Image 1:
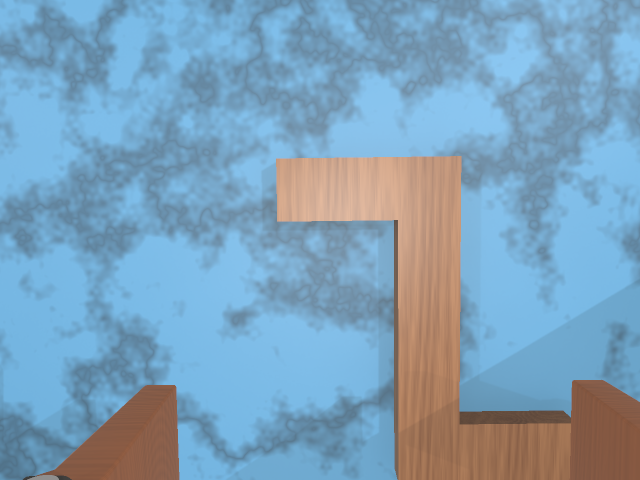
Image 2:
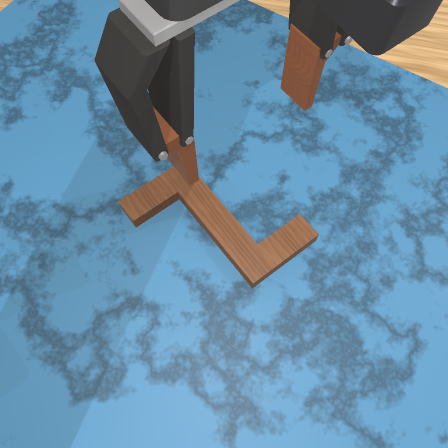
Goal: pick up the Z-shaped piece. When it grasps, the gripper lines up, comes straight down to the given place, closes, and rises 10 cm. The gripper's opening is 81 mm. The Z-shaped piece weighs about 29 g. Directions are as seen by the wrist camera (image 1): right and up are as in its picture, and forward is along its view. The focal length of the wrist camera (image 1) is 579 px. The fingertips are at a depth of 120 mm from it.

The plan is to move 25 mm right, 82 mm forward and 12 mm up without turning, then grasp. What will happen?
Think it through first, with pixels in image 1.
Open fingertips: [307, 323] and [540, 320]
Their height above the table: 7 mm
Way in: clear.
The fingers overlap it by 4 mm from their tips.
Width at the pads: 20 mm
Once gripped, the pads press on it head-on.
Weight: about 29 g
Center of mass: [426, 319], 0 mm horizontally from the middle of where it's gripped
The pads can hold that.
Answer: It's held firmly, and lifts cleanly.

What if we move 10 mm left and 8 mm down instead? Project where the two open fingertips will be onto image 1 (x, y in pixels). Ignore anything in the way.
[131, 479] and [524, 475]
